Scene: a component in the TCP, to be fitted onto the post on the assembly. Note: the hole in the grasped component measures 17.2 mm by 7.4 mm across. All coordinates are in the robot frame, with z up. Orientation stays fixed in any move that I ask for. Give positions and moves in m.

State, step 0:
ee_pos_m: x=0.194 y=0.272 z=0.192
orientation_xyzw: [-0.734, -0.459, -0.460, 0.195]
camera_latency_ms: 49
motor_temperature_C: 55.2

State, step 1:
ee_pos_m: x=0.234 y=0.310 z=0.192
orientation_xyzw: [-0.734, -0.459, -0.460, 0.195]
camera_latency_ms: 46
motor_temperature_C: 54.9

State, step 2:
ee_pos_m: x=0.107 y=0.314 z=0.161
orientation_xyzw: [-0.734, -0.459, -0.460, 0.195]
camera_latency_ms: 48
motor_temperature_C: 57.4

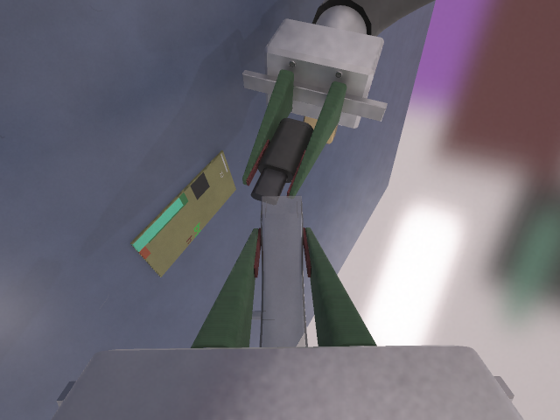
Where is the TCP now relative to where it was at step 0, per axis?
x=-0.087 y=0.042 z=-0.031

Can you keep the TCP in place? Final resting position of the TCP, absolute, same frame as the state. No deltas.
x=0.107 y=0.314 z=0.161
